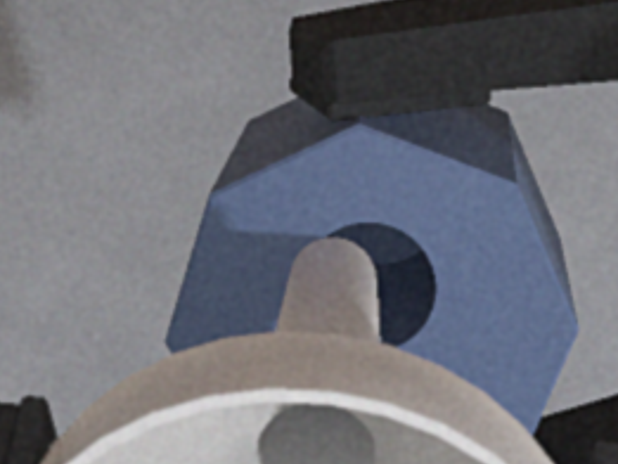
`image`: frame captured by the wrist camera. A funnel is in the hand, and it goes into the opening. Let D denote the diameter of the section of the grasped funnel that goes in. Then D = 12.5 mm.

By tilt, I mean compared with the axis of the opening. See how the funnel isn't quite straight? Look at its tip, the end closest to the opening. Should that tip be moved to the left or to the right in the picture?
Right
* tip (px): (333, 279)
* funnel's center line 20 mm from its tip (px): (327, 340)
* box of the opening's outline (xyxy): [302, 222, 436, 351]
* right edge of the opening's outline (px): (435, 302)
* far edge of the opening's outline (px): (357, 350)
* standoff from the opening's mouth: 0 mm
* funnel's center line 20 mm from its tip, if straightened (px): (319, 339)
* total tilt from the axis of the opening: 2°
